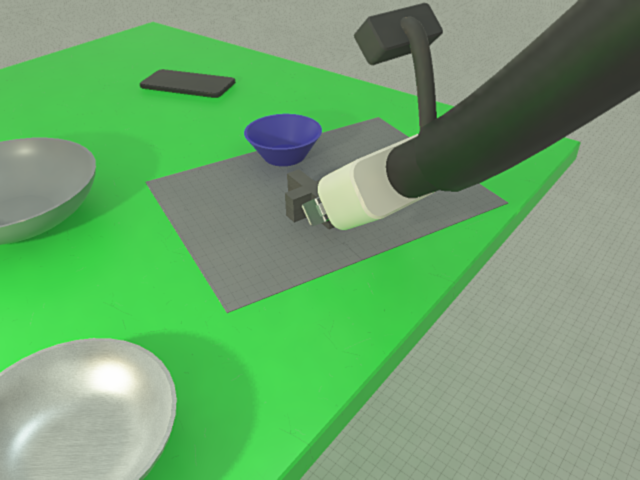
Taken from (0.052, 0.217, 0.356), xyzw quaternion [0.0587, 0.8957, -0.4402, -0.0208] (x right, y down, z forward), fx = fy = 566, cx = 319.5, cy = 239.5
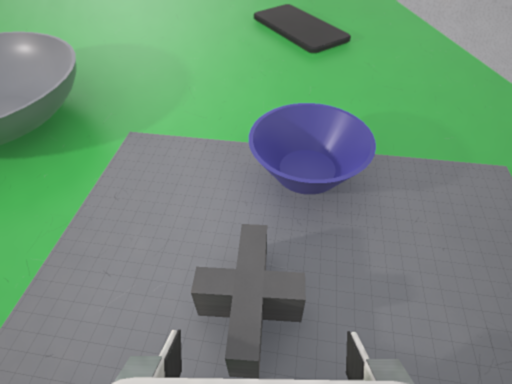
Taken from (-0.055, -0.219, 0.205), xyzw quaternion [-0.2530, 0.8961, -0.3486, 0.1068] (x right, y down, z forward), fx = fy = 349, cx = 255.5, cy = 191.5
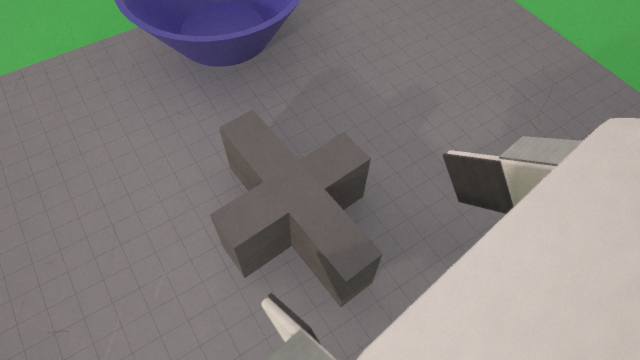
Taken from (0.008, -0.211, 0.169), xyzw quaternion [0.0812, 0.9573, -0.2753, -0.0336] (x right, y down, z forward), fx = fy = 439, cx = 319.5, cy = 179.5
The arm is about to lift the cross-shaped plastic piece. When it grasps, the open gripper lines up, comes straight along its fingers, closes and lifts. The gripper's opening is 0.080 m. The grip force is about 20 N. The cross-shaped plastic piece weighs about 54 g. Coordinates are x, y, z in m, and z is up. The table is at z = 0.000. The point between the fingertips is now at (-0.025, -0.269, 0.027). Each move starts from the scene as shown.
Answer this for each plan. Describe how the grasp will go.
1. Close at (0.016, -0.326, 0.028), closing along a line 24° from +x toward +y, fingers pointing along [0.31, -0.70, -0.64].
It's held firmly, and lifts cleanly.
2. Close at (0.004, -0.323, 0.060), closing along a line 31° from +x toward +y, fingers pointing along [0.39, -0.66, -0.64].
The fingers miss it, and close on air.
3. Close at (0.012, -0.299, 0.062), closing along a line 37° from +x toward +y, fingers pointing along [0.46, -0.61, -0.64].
The fingers miss it, and close on air.
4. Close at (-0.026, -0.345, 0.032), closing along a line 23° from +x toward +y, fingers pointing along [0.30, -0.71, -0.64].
A finger hits the cross-shaped plastic piece on the way in.
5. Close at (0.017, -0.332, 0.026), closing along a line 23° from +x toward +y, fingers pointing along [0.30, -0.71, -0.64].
It's held firmly, and lifts cleanly.
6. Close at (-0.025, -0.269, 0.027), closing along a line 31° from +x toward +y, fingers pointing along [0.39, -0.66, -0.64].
It's held firmly, and lifts cleanly.
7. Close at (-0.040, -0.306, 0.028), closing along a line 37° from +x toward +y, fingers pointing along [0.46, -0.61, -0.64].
A finger hits the cross-shaped plastic piece on the way in.
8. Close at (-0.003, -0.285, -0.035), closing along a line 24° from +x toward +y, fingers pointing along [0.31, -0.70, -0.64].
A finger hits the table on the way in.
